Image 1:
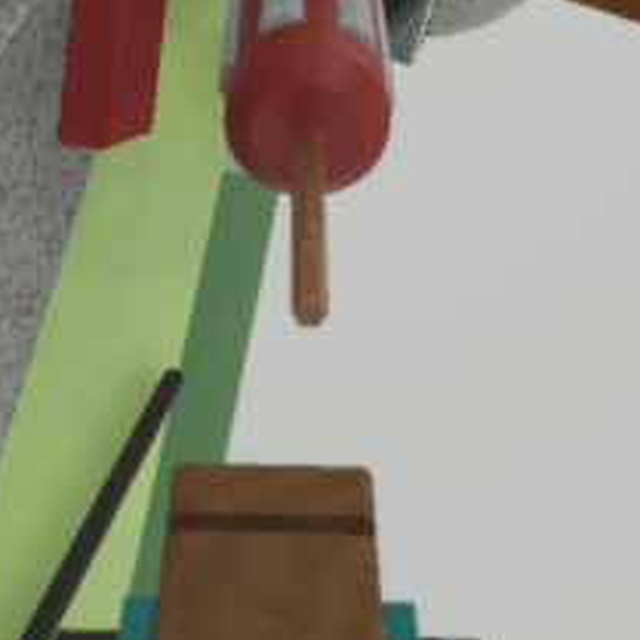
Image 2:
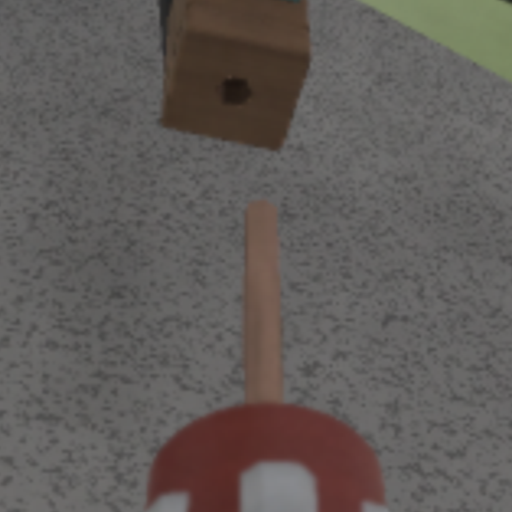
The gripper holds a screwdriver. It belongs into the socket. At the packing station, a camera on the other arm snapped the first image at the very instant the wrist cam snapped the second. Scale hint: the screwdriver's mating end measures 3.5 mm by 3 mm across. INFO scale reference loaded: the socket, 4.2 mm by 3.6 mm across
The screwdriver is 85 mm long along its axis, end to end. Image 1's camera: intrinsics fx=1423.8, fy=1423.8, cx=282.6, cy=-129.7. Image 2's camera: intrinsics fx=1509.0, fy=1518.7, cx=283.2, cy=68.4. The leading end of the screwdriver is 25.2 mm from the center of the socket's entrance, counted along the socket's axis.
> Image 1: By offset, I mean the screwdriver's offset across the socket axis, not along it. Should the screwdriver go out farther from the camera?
Yes
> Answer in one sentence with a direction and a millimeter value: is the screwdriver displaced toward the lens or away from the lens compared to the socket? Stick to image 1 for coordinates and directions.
It is displaced 1.9 mm toward the lens.
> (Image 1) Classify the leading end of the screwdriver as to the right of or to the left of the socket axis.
Right
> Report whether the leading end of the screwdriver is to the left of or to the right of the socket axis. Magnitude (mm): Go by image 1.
Right, 3.0 mm
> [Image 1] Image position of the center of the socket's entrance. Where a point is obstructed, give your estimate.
(270, 545)
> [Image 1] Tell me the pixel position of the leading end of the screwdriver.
(310, 314)
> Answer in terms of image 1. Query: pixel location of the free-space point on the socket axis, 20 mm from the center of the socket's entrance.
(274, 369)
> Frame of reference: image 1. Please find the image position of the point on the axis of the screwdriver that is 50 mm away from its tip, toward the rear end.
(306, 68)
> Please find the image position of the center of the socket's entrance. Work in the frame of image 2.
(235, 92)
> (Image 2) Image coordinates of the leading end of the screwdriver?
(260, 210)
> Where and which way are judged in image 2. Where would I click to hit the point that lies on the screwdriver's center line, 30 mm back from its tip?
(264, 433)
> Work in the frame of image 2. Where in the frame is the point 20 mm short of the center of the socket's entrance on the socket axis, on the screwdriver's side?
(234, 198)
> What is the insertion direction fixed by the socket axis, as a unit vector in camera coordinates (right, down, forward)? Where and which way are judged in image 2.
[-0.02, -0.54, 0.84]
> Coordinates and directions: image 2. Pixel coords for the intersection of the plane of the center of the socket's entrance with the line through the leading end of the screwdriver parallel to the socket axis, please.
(258, 74)
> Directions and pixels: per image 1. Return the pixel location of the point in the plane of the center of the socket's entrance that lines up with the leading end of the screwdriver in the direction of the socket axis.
(313, 524)
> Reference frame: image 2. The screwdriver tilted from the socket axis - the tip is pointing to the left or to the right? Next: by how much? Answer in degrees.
0°
